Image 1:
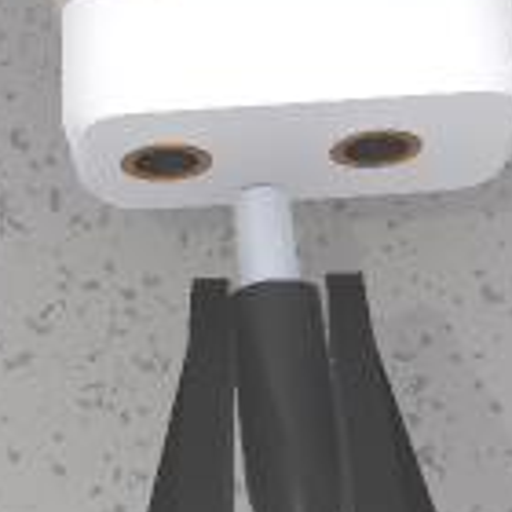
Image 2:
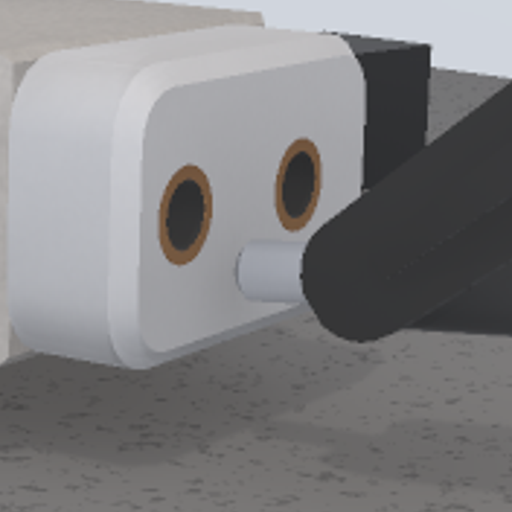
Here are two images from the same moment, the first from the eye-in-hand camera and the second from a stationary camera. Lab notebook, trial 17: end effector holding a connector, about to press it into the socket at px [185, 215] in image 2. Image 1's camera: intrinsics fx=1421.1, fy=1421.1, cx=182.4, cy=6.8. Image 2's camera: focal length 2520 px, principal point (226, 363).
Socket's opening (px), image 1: (166, 162)
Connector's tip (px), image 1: (259, 191)
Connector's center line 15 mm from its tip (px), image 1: (278, 339)
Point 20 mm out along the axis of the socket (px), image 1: (175, 375)
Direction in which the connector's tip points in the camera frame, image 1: [-0.08, -0.82, 0.56]
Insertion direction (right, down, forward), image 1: [-0.05, -0.87, 0.49]
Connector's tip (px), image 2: (245, 269)
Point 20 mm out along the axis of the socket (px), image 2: (392, 246)
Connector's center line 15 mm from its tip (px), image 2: (398, 278)
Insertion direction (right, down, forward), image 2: [-0.86, -0.16, 0.49]
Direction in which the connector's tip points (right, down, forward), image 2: [-0.88, -0.07, 0.48]
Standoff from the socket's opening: 1 mm
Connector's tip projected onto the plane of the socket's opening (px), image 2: (234, 268)
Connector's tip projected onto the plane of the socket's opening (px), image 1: (258, 181)
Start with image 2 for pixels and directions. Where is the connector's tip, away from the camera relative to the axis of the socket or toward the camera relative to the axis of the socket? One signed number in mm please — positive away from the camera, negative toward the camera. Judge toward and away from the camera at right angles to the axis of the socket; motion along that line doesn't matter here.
10
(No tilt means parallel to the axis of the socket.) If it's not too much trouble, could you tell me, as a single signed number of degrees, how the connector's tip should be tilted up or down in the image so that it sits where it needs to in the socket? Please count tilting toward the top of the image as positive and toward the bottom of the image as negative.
+5°
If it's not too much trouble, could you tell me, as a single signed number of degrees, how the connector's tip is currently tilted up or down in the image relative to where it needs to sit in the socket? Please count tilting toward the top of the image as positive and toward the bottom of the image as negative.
-5°
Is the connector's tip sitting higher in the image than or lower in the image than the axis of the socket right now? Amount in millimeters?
4 mm lower
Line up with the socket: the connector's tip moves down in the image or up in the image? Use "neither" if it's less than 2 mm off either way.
Up
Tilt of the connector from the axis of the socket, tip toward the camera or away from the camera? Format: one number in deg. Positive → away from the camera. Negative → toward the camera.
-1
